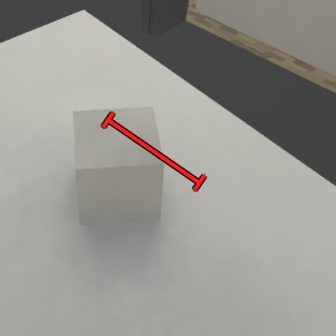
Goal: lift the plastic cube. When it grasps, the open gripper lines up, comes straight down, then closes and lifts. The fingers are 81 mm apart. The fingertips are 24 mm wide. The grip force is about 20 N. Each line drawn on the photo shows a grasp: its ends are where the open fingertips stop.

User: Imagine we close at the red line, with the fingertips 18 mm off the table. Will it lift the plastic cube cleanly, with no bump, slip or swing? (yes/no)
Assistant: no
